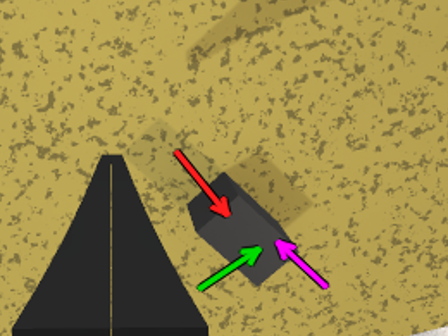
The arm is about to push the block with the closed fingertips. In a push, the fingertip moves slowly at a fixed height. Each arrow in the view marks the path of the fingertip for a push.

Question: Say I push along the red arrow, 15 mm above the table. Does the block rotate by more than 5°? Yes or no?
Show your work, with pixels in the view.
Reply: The push goes from (177, 152) to (226, 213).
In the view, it goes mostly down.
The center of mass is at (239, 227). Projected to the push's height, it's at (244, 235).
The push's line passes through the center of mass.
Pushing down, through the center of mass, slides it with almost no turn.
Answer: No
